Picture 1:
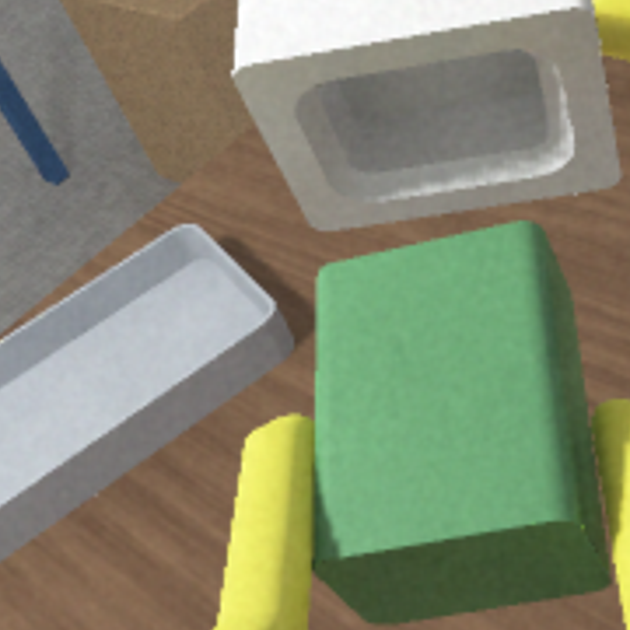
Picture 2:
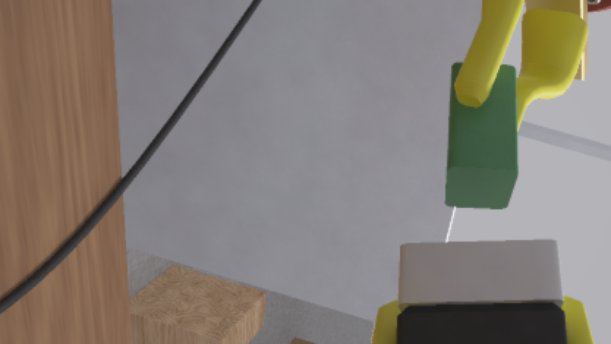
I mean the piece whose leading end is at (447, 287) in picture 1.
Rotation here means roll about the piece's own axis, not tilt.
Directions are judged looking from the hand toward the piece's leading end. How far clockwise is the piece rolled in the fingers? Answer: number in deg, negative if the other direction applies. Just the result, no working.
-16
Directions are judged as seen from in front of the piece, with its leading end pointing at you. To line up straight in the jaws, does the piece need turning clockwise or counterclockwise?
Counterclockwise
